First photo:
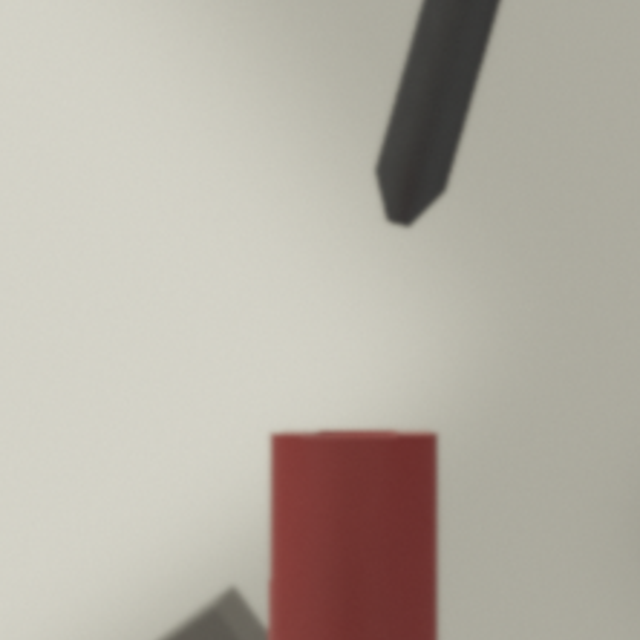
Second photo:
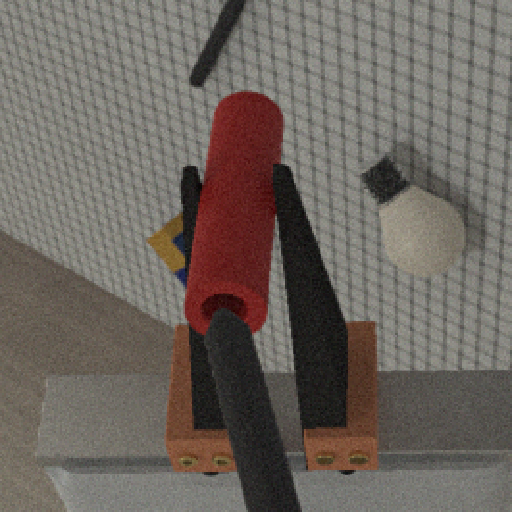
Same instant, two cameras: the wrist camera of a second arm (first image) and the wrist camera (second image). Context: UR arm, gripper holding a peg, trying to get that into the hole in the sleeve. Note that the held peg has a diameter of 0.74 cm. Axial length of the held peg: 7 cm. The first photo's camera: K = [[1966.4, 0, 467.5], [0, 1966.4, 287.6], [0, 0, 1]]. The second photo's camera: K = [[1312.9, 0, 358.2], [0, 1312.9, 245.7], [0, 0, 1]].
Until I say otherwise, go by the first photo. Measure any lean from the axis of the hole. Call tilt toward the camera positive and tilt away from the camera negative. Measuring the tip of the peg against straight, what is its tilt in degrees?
-10°
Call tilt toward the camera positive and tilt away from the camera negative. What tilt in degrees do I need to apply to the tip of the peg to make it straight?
+10°
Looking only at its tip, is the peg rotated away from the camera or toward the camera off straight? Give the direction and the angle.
Away from the camera, 10°
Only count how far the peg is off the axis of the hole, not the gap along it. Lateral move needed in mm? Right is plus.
-4 mm
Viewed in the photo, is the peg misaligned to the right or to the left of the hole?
Right
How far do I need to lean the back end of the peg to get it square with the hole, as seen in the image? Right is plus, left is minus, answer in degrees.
-16°
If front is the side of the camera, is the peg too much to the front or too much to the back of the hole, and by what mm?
Too much to the back, 19 mm.
